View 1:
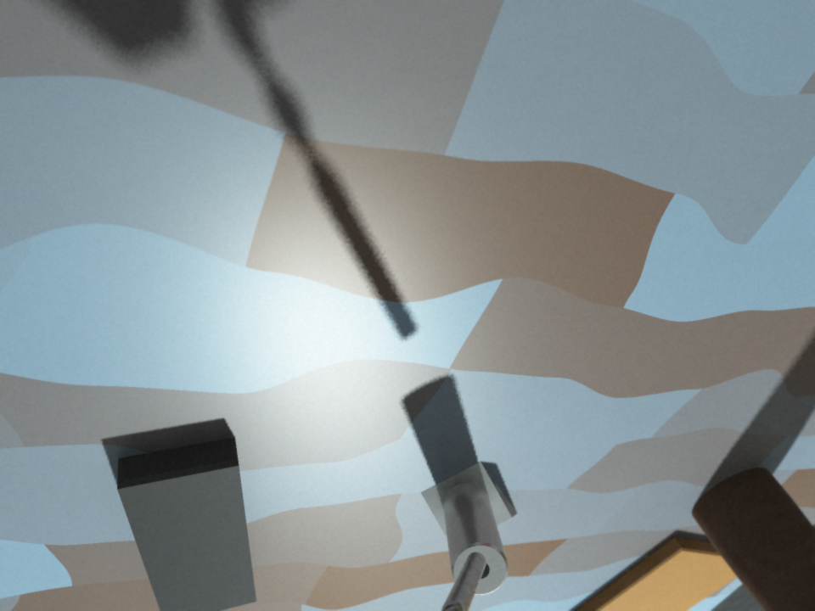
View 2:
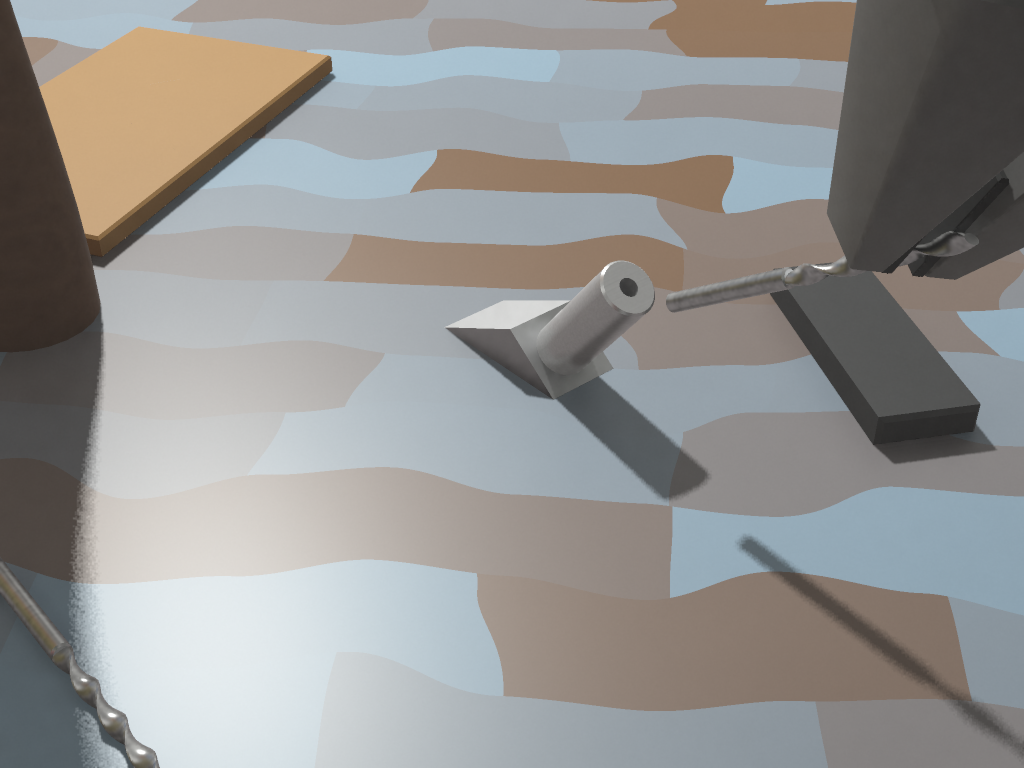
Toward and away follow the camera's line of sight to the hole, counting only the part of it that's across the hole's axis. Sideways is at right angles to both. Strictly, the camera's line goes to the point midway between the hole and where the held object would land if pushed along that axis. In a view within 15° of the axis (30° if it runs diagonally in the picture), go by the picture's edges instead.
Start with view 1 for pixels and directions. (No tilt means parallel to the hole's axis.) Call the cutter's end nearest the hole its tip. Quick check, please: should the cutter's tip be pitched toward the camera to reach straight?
Yes

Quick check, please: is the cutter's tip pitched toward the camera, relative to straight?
No

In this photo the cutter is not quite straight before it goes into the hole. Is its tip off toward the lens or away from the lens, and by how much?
Away from the lens, 17°

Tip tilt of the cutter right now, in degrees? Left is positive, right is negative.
-10°

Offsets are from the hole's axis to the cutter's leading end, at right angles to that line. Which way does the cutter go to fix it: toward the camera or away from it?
Away from the camera, 7 mm.
